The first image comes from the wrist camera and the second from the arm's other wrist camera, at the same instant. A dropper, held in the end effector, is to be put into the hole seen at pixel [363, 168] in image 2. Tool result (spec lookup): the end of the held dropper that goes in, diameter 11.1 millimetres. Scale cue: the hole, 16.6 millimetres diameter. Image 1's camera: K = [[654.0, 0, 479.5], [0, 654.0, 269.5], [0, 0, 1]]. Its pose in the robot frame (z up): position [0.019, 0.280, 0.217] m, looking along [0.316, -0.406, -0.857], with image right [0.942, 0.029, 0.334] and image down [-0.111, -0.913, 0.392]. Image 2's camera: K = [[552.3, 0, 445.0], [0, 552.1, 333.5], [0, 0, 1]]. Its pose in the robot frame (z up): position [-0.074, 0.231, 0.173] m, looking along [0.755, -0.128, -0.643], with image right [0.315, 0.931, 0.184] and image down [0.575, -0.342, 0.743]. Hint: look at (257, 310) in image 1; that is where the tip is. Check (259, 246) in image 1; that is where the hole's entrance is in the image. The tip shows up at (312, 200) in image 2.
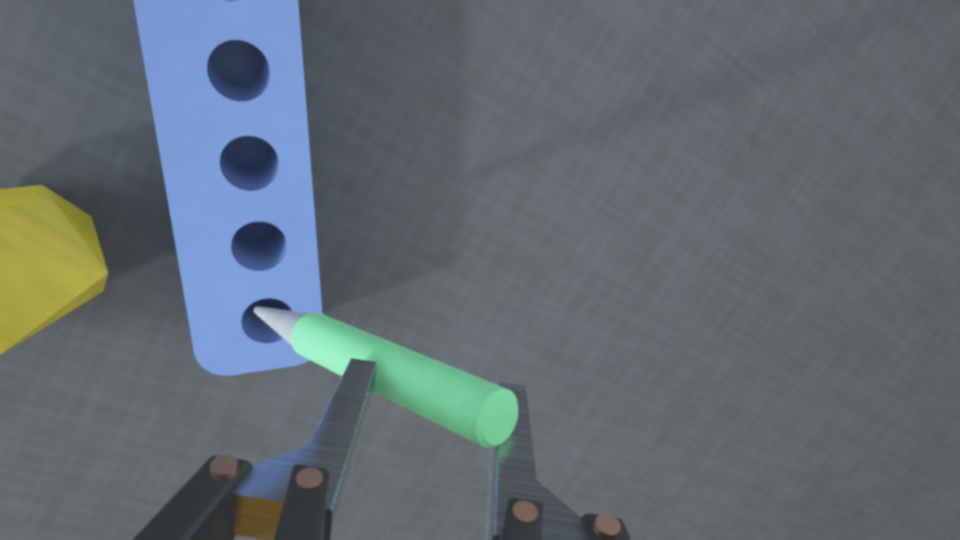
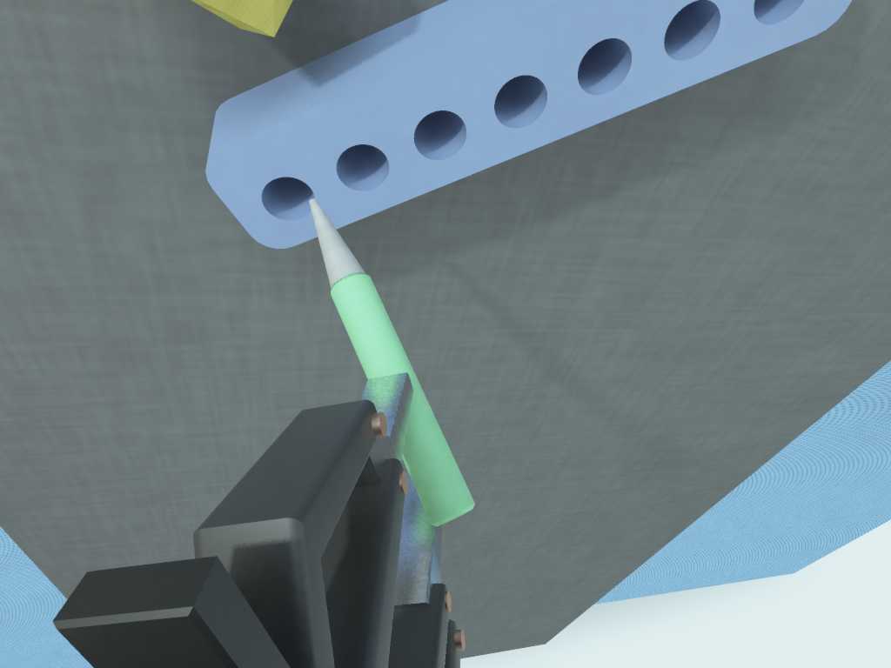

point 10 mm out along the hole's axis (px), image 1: (260, 258)
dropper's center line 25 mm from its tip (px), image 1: (301, 329)
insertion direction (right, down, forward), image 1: [-0.33, -0.39, 0.86]
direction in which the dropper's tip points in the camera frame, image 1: [-0.72, -0.18, 0.67]
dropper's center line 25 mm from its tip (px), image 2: (343, 270)
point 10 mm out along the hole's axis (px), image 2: (365, 186)
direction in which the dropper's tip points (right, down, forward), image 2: [-0.42, -0.87, 0.25]
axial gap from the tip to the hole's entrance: 10.5 mm
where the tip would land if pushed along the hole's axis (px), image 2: (311, 181)
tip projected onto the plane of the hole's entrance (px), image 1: (255, 295)

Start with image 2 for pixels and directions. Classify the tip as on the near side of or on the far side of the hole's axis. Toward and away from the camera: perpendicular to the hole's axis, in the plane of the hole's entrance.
far side

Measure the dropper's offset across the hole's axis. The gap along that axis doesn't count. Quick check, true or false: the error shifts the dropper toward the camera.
False

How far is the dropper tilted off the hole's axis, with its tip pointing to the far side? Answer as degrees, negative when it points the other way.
-22

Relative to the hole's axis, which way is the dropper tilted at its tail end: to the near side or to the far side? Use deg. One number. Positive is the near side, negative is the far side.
-22

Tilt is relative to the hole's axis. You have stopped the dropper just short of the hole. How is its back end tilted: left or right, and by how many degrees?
Right, 17°

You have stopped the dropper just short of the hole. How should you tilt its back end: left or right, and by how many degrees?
Left, 17°
